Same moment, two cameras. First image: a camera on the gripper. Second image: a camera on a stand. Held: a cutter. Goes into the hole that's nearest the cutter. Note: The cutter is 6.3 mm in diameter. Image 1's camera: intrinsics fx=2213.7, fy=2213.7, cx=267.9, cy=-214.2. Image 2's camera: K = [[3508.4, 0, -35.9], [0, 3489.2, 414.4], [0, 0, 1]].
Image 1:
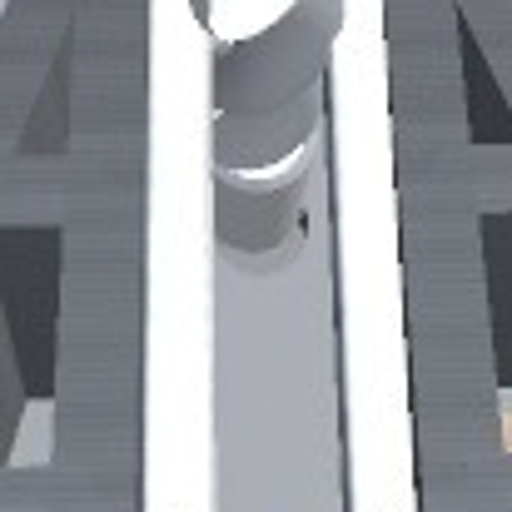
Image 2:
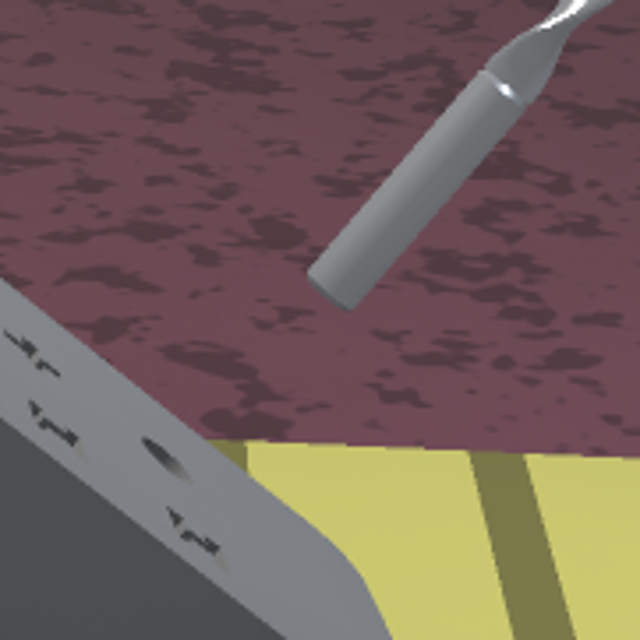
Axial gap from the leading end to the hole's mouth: 24.3 mm
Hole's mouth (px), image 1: [260, 226]

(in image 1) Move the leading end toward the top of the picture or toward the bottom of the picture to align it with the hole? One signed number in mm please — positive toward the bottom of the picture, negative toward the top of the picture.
-2.1
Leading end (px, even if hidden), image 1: [253, 204]

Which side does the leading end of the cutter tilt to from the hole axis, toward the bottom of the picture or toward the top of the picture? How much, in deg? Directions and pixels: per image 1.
Up, 1°
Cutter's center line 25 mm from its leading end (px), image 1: [257, 142]
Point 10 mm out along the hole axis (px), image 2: [230, 393]
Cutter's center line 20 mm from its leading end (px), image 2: [450, 150]
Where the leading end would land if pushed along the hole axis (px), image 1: [263, 253]

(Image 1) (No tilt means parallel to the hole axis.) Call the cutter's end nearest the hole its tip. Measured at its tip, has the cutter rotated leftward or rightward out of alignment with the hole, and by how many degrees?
Leftward, 2°

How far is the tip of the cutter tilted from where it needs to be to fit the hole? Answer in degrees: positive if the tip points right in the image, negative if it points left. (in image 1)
-2°
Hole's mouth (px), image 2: [167, 461]
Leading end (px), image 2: [326, 295]
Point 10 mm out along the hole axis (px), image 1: [256, 206]
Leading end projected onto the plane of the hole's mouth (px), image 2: [172, 460]

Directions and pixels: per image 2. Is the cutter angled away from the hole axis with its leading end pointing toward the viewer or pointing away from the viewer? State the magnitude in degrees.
Toward, 2°

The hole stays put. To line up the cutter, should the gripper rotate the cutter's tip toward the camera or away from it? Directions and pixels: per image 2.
Rotate the tip 2° away from the camera.
